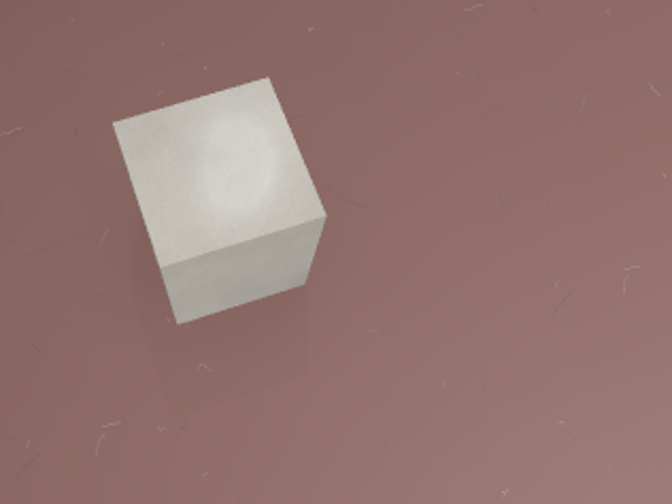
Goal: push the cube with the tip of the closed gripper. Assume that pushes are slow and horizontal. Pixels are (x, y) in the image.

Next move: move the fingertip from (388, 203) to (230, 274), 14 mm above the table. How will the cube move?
It slides, and turns clockwise by about 55° (seen from above).

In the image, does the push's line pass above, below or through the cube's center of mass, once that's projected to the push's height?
Below it

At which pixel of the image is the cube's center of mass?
(218, 212)

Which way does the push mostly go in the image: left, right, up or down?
left
